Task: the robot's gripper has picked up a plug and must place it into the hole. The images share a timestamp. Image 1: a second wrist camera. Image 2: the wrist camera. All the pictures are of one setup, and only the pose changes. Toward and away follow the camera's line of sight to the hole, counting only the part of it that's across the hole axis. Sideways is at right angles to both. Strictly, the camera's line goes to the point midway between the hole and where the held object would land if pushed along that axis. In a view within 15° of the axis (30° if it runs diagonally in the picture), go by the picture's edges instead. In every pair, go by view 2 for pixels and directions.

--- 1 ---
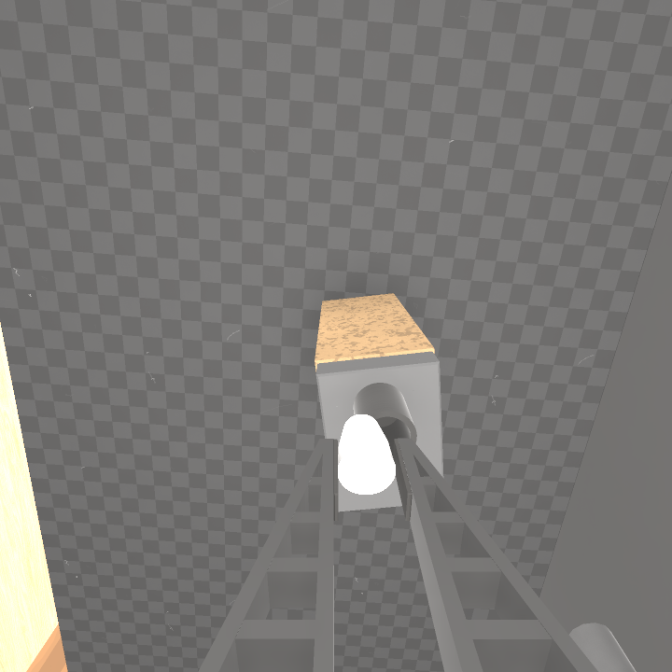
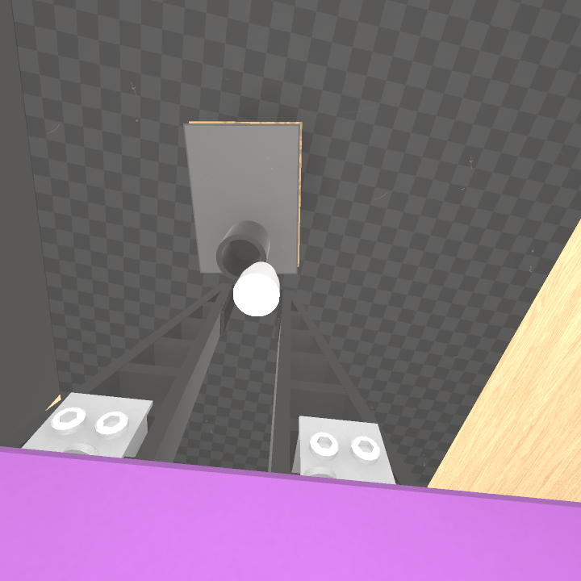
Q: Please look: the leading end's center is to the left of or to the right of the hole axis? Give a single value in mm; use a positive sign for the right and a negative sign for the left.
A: +11

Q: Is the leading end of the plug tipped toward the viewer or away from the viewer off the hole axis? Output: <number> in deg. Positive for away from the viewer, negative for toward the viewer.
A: +3

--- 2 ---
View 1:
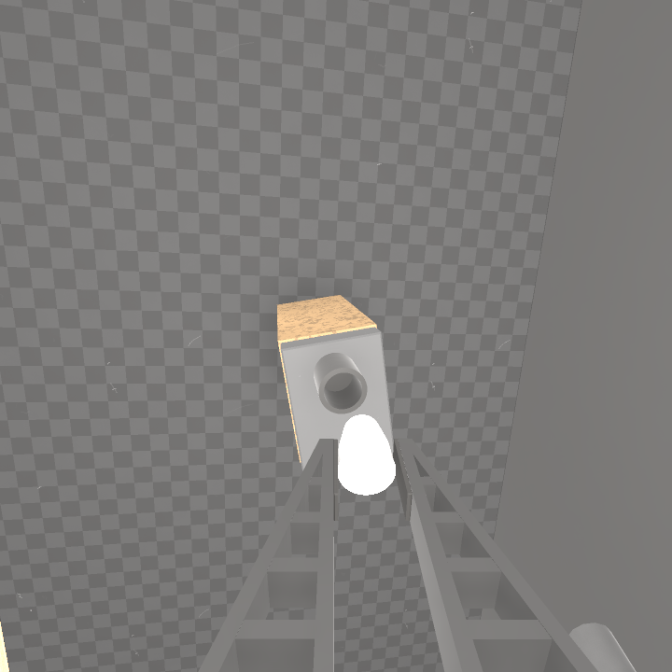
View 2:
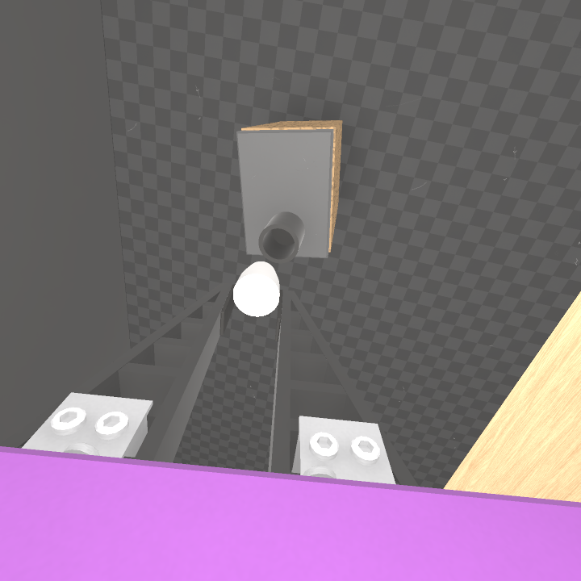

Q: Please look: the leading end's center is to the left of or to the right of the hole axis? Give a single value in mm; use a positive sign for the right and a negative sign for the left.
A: 0

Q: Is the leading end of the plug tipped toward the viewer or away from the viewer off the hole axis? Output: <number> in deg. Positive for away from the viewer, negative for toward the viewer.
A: +9

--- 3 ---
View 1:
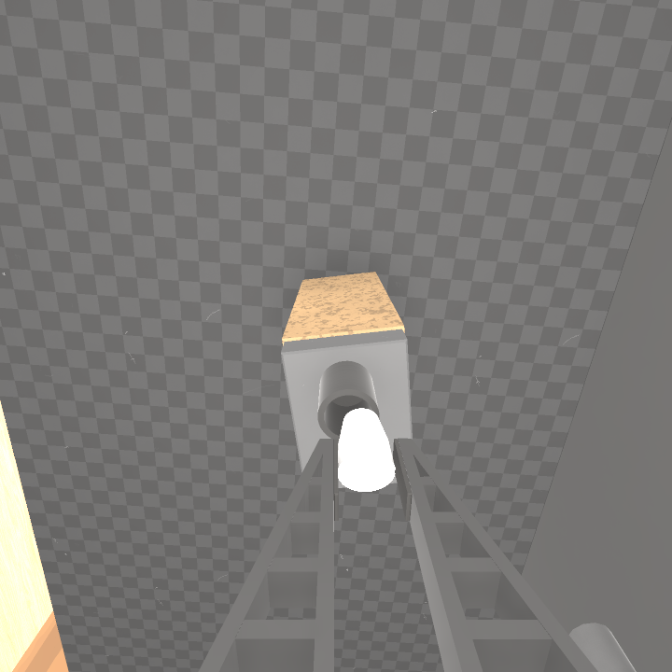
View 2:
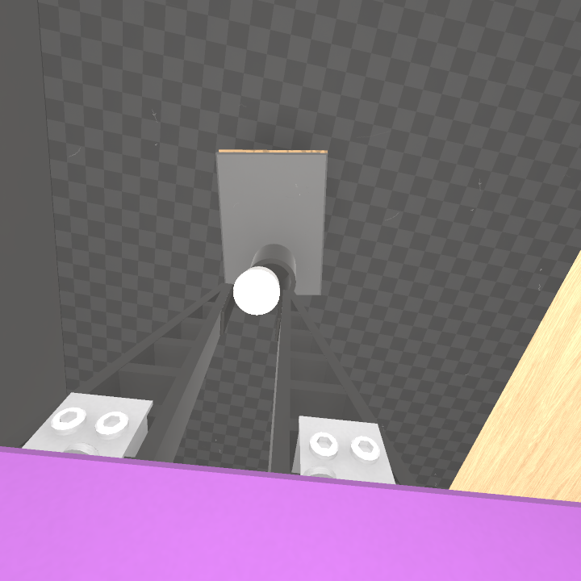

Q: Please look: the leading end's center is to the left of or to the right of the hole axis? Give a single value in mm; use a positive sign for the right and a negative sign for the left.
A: -5

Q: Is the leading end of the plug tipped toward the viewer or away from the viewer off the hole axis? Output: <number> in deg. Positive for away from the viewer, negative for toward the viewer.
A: +10
